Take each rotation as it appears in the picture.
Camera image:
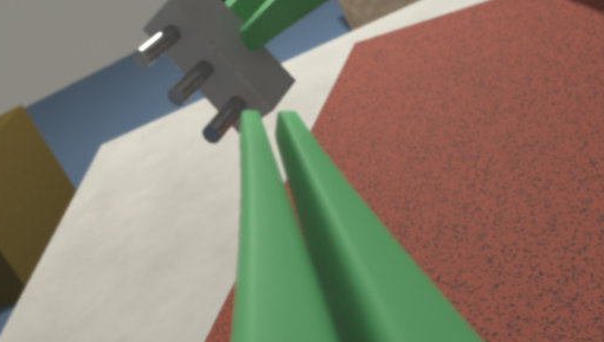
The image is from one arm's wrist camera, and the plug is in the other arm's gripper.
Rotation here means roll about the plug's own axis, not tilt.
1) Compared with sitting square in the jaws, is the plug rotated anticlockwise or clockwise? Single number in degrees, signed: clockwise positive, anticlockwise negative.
-19
